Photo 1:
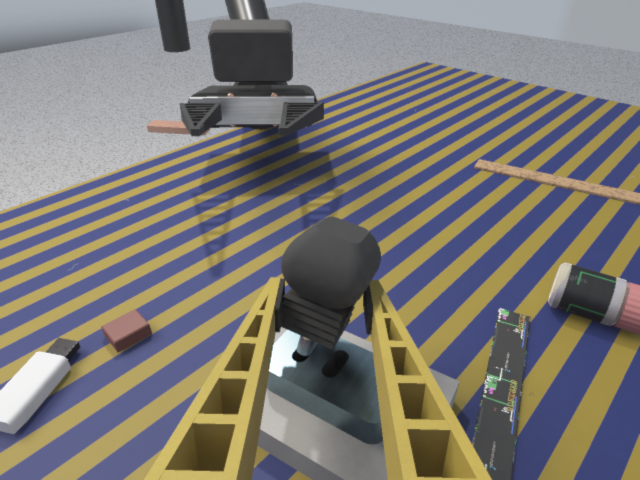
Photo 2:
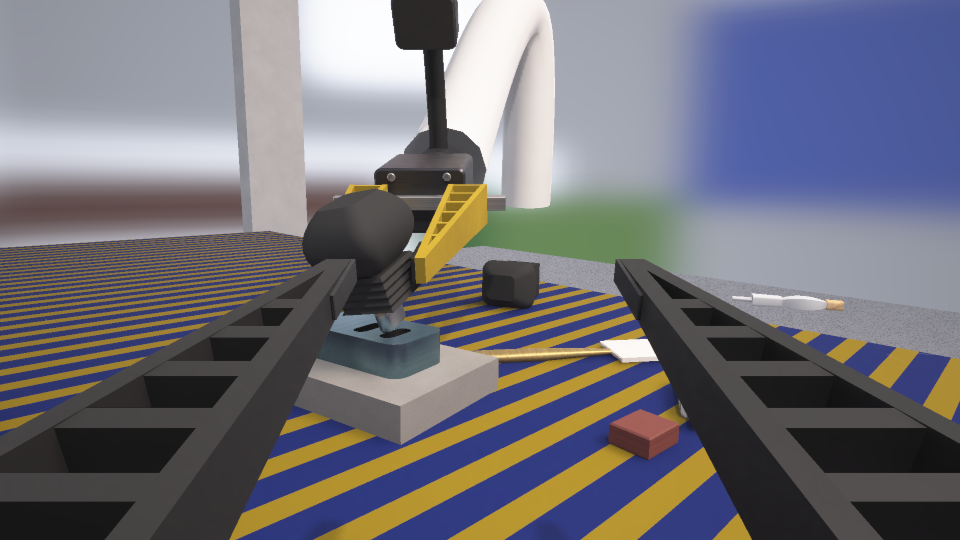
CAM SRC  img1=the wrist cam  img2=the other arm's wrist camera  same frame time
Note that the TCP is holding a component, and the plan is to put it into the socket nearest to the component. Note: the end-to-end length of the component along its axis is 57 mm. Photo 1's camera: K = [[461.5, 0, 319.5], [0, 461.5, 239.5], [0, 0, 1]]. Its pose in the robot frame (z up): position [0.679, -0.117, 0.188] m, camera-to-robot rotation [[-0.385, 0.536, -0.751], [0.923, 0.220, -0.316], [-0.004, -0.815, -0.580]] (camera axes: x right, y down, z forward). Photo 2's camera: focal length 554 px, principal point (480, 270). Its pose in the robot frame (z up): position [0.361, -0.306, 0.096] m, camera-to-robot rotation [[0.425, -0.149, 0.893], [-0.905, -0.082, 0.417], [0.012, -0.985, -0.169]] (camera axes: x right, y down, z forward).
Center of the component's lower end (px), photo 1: (307, 346)
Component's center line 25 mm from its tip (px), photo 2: (374, 271)
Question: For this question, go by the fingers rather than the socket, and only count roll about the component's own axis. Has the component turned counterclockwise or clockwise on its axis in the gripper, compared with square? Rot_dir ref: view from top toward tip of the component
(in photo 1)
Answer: Clockwise
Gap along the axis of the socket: 4 mm
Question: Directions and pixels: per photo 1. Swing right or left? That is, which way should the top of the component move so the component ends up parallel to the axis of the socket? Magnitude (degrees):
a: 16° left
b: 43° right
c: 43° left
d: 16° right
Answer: a
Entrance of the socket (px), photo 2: (395, 333)
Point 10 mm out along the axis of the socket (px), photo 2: (395, 310)
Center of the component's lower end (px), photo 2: (393, 323)
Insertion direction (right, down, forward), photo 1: [0.00, 0.81, 0.58]
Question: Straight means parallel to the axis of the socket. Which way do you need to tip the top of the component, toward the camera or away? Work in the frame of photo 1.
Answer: toward
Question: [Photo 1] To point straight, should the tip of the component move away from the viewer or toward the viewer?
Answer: away
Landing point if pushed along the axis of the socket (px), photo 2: (393, 332)
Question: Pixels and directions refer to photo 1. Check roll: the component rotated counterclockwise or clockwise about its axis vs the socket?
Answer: Counterclockwise
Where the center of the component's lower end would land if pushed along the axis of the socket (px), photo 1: (307, 351)
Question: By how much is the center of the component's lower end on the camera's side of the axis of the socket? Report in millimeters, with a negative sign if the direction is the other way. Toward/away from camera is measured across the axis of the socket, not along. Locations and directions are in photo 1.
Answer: 2
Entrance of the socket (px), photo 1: (305, 349)
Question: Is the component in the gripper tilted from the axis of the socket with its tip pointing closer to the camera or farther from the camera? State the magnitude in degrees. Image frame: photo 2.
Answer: 10° farther
